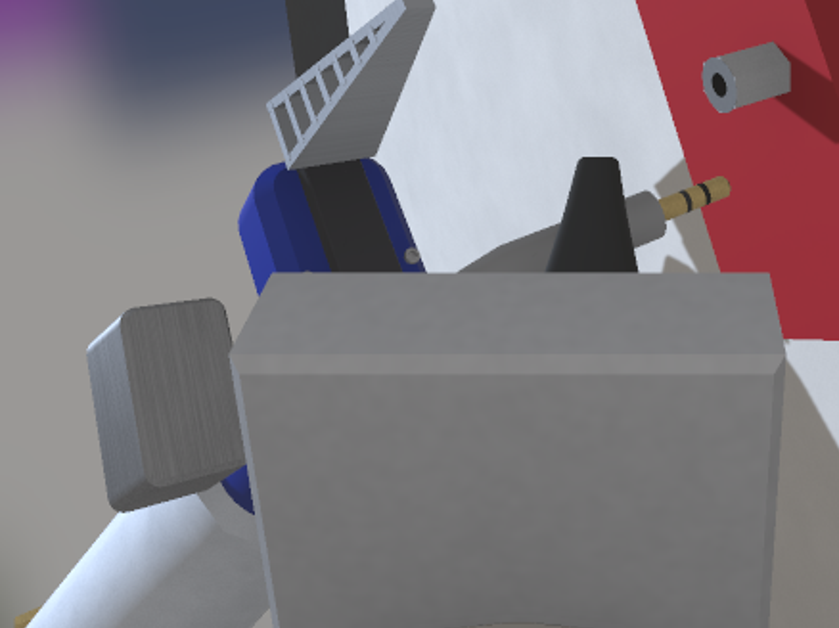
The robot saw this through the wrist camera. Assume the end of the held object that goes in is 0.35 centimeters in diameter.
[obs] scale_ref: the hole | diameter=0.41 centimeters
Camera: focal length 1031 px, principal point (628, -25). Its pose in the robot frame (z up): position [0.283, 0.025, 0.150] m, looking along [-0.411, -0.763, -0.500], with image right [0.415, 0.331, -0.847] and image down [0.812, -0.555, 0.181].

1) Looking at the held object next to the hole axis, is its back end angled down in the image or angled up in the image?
Down
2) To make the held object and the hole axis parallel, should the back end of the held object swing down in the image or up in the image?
Up
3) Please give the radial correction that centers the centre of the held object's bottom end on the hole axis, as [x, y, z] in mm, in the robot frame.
[-14.8, 5.1, 0.0]
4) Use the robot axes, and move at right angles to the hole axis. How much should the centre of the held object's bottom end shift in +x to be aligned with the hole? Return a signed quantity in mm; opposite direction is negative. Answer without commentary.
-14.8
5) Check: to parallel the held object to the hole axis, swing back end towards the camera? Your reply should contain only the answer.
Yes
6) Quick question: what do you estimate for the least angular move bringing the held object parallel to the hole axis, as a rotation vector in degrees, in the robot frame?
[-3, -1, 0]
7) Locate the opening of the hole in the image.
(719, 85)
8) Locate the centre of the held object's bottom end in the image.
(726, 185)
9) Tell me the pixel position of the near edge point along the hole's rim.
(725, 82)
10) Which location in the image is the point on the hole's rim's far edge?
(713, 87)
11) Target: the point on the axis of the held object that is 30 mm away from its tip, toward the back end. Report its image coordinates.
(561, 250)
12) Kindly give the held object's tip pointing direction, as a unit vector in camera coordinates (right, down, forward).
[0.85, -0.22, 0.47]
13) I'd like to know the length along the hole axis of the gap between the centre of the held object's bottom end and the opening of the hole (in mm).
4.5 mm
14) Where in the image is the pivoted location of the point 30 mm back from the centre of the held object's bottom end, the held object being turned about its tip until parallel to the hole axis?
(562, 243)
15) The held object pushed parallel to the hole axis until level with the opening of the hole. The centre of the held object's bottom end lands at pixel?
(747, 177)
